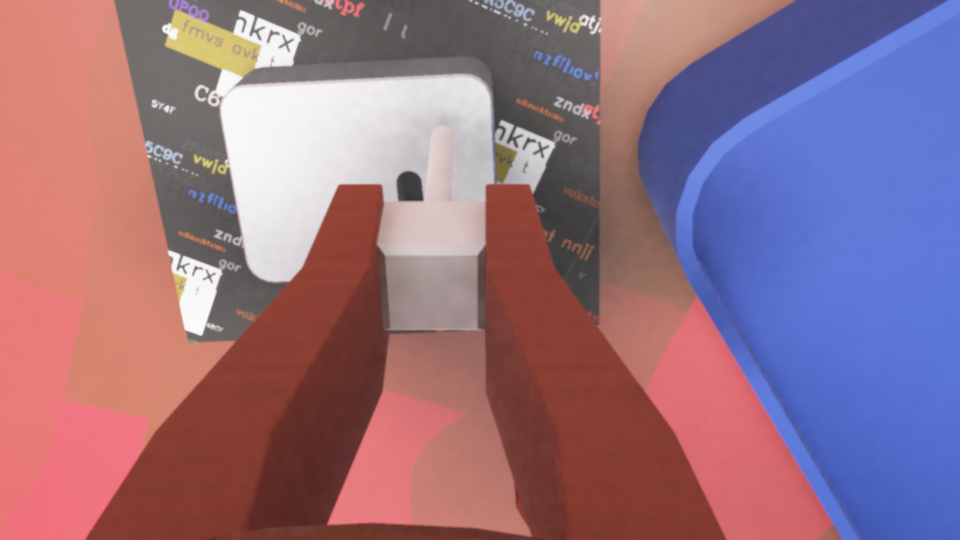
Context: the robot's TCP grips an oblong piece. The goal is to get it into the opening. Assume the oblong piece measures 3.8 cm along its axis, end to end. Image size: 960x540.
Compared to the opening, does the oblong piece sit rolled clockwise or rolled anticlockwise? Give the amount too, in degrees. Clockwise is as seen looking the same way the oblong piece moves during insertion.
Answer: clockwise, 3 deg
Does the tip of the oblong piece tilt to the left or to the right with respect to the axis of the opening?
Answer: left
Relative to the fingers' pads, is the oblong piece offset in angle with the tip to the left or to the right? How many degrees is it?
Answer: 0 deg
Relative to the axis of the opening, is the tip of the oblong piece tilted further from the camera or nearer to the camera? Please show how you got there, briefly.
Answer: If it were straight, the oblong piece would be seen about 17° from end-on
It's seen about 27° from end-on
Its rear end leans 27 - 17 = 10° further from the camera, so its tip points nearer to the camera
Final answer: nearer
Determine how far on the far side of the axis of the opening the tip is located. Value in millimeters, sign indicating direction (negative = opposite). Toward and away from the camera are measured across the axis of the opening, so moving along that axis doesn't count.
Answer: -13.5
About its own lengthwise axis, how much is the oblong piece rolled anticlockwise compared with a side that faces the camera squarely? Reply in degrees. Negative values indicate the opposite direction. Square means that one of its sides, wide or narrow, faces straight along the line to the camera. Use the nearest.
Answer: 5
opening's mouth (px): [410, 198]
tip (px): [443, 151]
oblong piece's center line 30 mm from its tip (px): [435, 256]
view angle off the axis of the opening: 21 deg
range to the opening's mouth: 15.7 cm
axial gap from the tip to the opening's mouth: 12.7 mm
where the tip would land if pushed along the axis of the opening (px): [446, 129]
